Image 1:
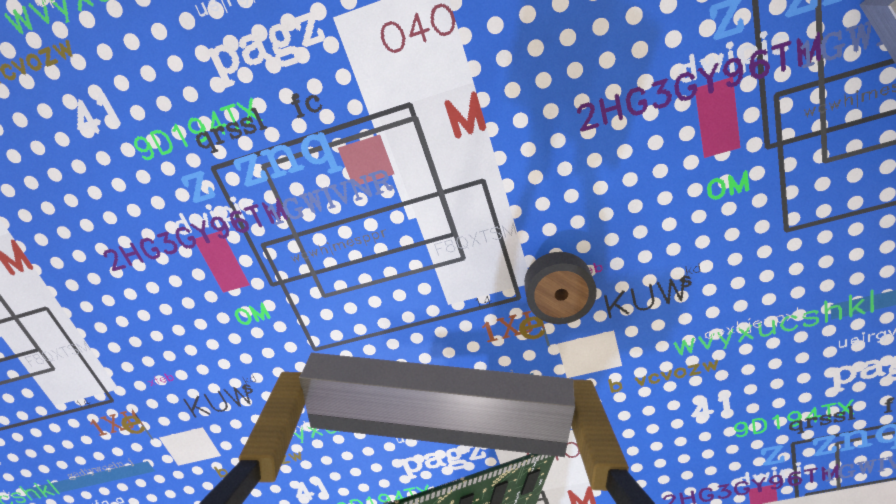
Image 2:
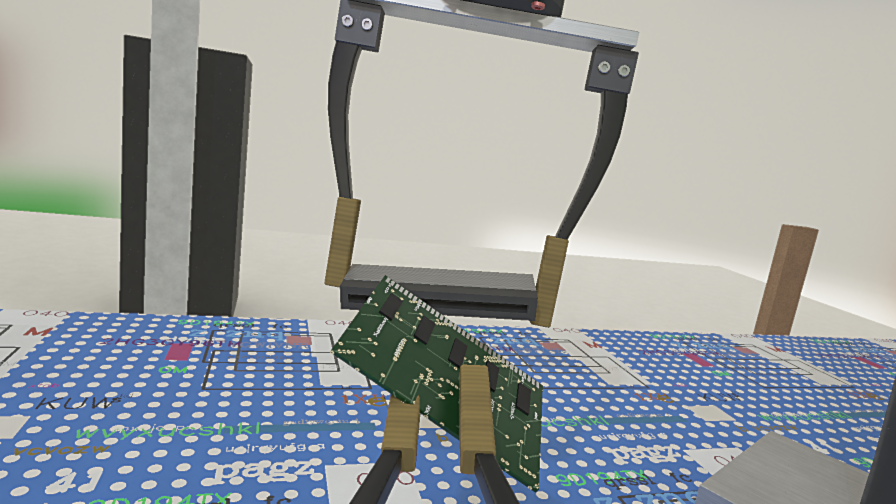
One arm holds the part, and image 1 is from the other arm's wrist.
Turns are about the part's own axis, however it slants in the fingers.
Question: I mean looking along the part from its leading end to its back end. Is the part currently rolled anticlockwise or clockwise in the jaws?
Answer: Anticlockwise

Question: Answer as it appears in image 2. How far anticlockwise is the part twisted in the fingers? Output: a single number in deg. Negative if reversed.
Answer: -32
